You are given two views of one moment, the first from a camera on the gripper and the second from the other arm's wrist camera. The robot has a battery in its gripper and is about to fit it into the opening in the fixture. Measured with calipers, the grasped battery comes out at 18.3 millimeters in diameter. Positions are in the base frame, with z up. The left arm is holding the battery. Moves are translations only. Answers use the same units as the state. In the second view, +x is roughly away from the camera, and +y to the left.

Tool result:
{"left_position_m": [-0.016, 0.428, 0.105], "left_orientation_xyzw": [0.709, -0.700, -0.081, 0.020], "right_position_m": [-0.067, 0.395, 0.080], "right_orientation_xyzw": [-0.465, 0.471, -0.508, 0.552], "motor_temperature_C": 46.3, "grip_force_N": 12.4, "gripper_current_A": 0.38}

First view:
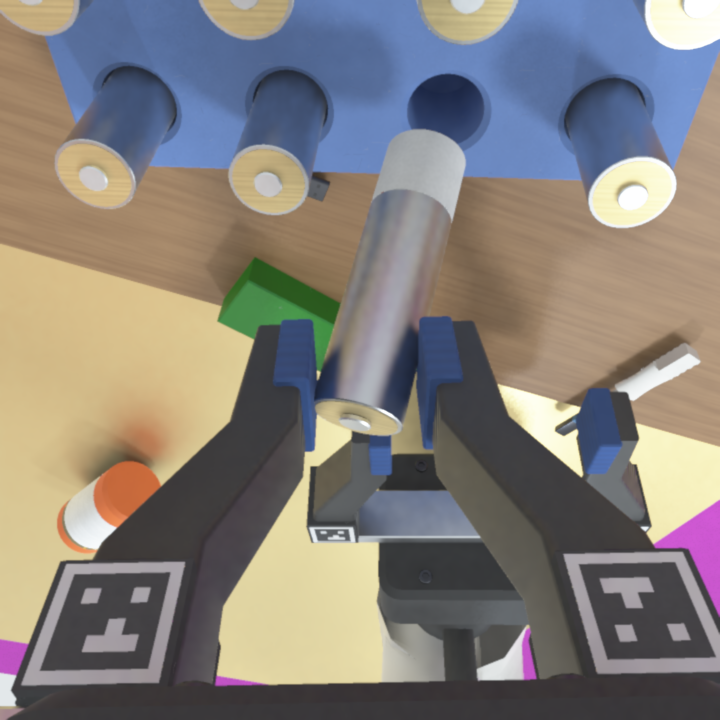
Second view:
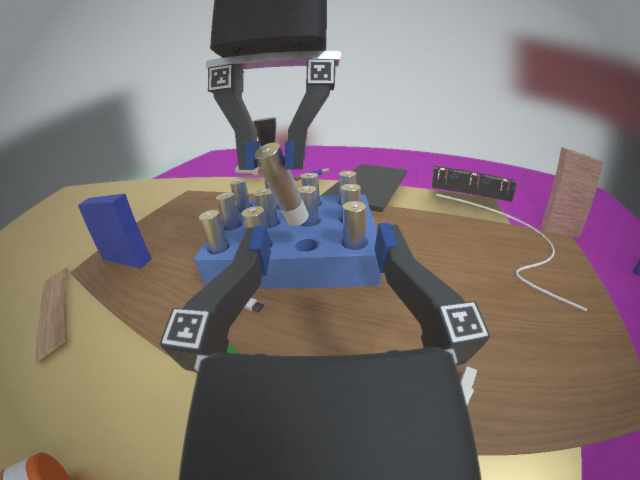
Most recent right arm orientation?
[-0.465, 0.471, -0.508, 0.552]
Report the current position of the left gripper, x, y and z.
[-0.016, 0.428, 0.105]
